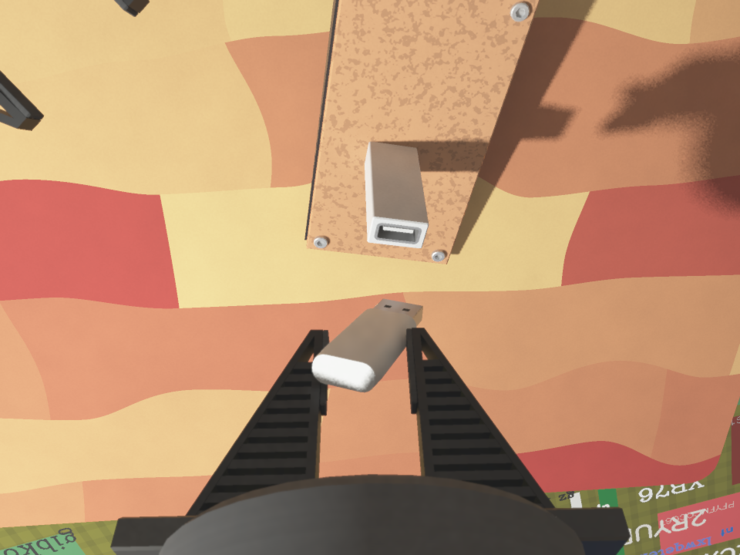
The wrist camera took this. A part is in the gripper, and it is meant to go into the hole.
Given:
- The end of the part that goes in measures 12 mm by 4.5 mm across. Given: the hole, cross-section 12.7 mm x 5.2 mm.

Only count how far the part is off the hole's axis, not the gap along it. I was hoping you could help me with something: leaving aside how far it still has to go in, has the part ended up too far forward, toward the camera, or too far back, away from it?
back

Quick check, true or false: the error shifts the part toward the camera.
False

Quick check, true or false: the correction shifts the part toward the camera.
True

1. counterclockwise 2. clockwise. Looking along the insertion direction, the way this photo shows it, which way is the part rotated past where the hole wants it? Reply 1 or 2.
1

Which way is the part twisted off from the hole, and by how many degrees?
Counterclockwise, 10°

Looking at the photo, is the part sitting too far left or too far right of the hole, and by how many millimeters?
Too far left, 1 mm

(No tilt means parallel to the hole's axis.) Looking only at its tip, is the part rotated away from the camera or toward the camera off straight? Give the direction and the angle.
Away from the camera, 29°

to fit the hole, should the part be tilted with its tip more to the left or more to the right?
left

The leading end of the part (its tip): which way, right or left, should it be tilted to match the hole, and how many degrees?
Left, 18°
